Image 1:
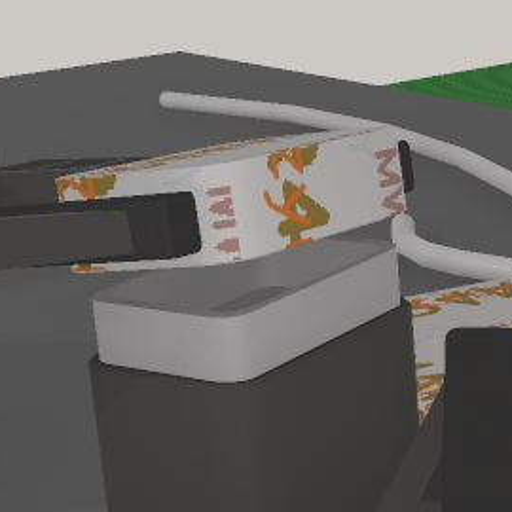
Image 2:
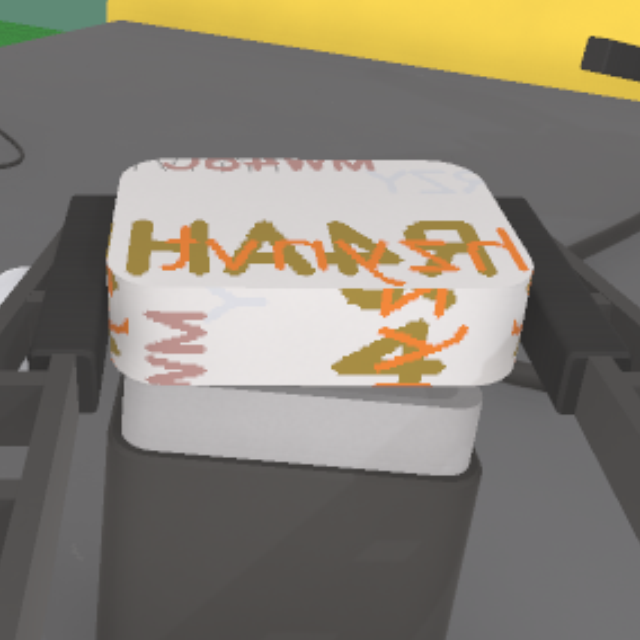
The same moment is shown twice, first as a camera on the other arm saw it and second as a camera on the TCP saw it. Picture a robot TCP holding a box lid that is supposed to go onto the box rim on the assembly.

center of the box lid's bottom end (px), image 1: (246, 239)
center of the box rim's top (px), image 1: (249, 269)
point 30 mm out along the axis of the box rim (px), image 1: (231, 80)
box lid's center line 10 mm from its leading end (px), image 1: (236, 176)
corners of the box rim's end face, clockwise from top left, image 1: (79, 298), (264, 227), (406, 242), (232, 320)
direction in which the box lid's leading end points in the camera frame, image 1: [0.13, 0.98, 0.18]
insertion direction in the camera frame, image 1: [0.05, 0.95, 0.31]
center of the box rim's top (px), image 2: (299, 338)
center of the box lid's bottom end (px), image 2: (304, 306)
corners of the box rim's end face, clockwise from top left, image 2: (144, 279), (440, 305), (491, 411), (121, 379)
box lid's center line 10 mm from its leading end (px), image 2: (308, 242)
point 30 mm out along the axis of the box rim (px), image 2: (326, 128)
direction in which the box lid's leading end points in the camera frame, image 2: [-0.02, 0.89, 0.45]
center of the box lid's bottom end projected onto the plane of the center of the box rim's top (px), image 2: (299, 338)
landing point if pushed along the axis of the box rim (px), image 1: (249, 269)

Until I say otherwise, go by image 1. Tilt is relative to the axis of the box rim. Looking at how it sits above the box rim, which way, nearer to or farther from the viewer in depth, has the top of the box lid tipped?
Away from the viewer

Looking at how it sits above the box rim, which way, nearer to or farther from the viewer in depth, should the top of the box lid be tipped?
Toward the viewer

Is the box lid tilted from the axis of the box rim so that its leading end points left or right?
right

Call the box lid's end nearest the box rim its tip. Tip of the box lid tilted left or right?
Right

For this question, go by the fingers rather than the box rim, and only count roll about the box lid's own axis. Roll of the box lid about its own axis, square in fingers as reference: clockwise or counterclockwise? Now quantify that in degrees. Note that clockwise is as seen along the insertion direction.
0°

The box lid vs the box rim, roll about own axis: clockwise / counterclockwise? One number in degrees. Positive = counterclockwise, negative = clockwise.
2

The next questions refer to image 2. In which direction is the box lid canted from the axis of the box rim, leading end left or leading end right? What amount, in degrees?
right, 3°

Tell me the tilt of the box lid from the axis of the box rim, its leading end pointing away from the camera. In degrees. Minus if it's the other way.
8

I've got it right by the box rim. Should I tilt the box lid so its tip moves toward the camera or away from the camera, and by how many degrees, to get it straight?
Tip toward the camera, 8°
